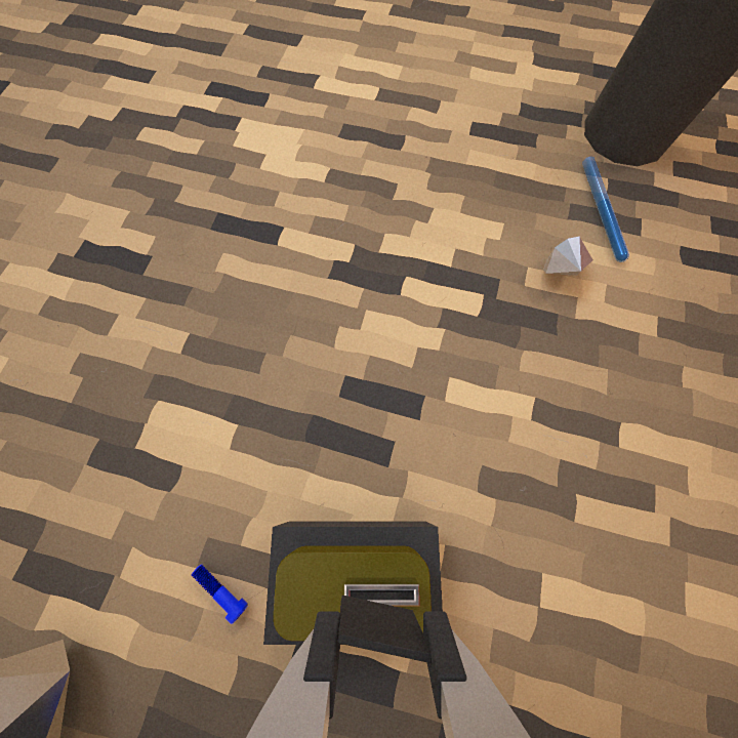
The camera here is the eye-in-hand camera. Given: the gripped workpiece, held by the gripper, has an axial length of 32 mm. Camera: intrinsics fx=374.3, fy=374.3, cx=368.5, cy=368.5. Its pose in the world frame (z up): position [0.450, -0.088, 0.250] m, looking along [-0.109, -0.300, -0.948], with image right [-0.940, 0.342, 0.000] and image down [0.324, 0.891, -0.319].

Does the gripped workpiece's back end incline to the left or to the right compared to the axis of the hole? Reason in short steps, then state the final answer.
Leading end at [376, 605]
30 mm back along its center line: [384, 645]
If it were straight, that would be at [379, 638]
The difference has a component of 5.5 px to the right
At about 3.89 px/mm, that's 5.5 / 3.89 = 1.4 mm
Its back end leans asin(1.4 / 30) = 3° that way, so its leading end points to the left
Answer: right
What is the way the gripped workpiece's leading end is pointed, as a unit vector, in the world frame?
[0.03, -0.06, -1.00]
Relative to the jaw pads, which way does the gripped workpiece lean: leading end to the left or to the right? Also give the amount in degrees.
left, 3°
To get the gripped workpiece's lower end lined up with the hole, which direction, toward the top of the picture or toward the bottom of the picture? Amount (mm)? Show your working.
Leading end at [376, 605], hole at [382, 595]
Gap along the axis ≈ 23.8 mm
Pushed straight in, it lands at [375, 588]
Its miss has a component of 6.7 px toward the top of the picture
Scale that way ≈ 2.9 px/mm
Offset = 6.7 / 2.9 = 2.3 mm
Answer: down, 2.3 mm
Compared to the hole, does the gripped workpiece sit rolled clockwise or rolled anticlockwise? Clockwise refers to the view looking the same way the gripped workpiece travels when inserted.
clockwise
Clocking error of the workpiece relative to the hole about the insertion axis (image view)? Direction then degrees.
CW 12 deg
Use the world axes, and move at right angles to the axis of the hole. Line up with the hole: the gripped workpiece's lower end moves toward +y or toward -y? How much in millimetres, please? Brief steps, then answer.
Move to the right ≈ 2.6 mm, along [-0.94, 0.34, 0.00]
Move toward the bottom of the picture ≈ 2.3 mm, along [0.34, 0.94, 0.00]
y: 2.6 × 0.34 + 2.3 × 0.94 = 3.0 mm
Answer: +y, 3.0 mm
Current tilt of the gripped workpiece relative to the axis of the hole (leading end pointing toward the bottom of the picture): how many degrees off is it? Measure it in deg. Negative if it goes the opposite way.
-3
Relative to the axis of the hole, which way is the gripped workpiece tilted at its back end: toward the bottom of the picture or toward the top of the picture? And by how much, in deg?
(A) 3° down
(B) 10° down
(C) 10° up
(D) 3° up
A
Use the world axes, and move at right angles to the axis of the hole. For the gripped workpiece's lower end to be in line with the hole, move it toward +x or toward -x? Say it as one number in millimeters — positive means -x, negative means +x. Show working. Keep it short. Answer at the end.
Move to the right ≈ 2.6 mm, along [-0.94, 0.34, 0.00]
Move toward the bottom of the picture ≈ 2.3 mm, along [0.34, 0.94, 0.00]
x: 2.6 × -0.94 + 2.3 × 0.34 = -1.7 mm
Answer: 1.7
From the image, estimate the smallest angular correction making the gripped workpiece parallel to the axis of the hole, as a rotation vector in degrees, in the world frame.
[4, 2, 0]
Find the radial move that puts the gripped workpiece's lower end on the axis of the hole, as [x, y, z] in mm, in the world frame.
[-1.6, 3.0, 0.0]
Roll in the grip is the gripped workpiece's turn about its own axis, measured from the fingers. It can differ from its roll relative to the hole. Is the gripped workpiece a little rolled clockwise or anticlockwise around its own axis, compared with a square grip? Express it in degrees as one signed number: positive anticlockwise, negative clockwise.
-12
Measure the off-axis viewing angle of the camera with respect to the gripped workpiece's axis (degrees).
17°
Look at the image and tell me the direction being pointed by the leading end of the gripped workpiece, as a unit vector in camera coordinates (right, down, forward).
[-0.05, 0.27, 0.96]
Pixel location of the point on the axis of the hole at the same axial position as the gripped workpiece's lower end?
[384, 613]
